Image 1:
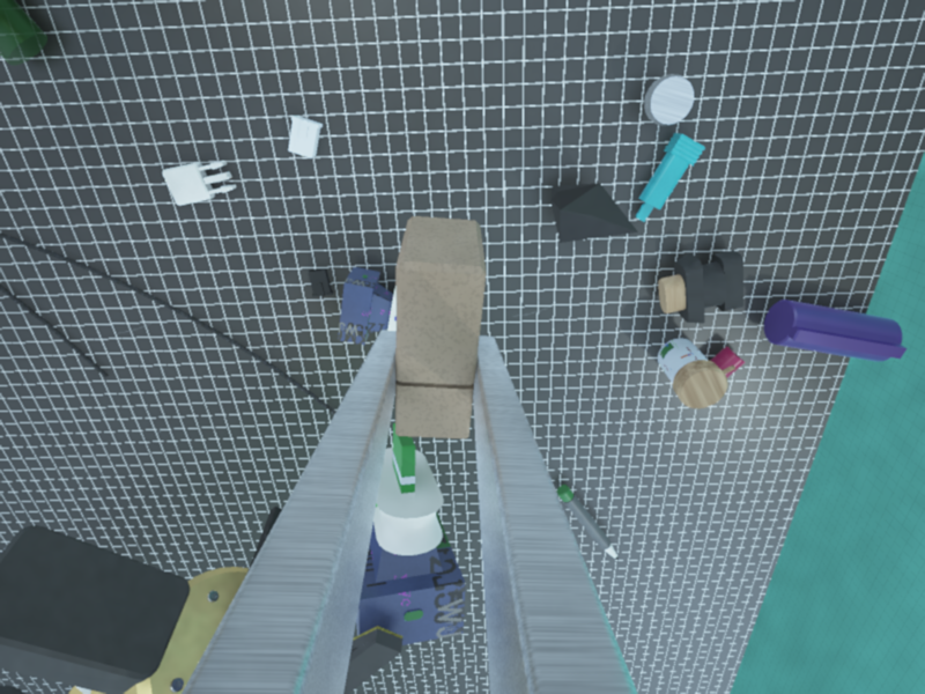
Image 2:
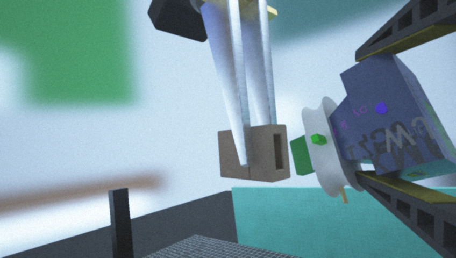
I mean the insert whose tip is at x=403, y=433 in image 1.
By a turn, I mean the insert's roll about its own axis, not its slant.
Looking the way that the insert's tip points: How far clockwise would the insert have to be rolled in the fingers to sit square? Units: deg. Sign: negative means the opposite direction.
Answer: -16
